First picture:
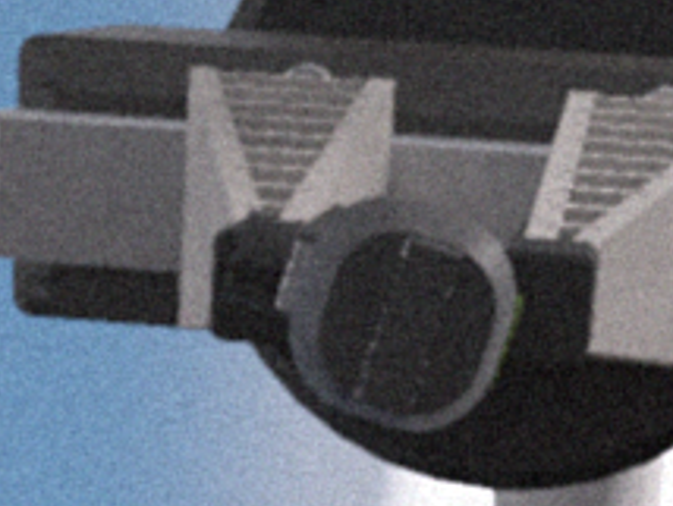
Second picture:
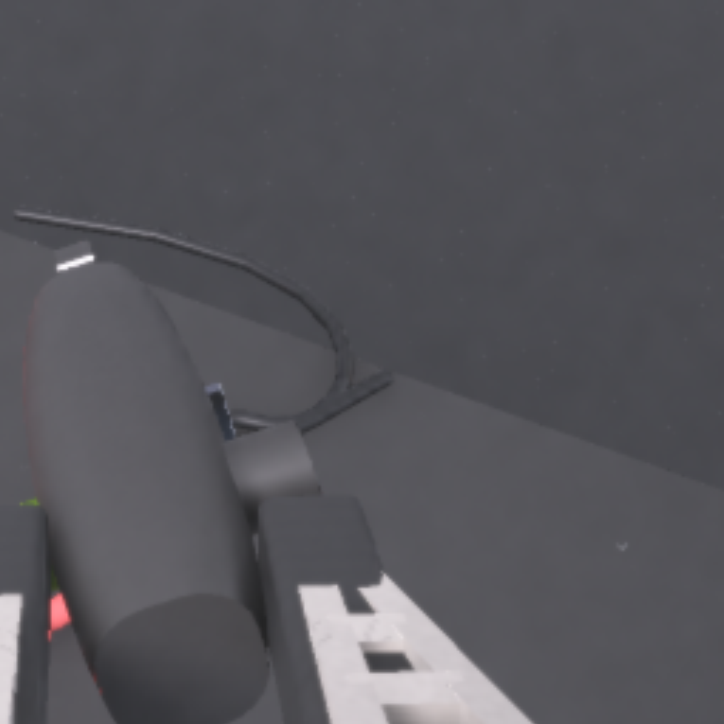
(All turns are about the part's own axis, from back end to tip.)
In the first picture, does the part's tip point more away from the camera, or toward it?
Toward
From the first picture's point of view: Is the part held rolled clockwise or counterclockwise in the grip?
Clockwise
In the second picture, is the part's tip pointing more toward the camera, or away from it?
Away
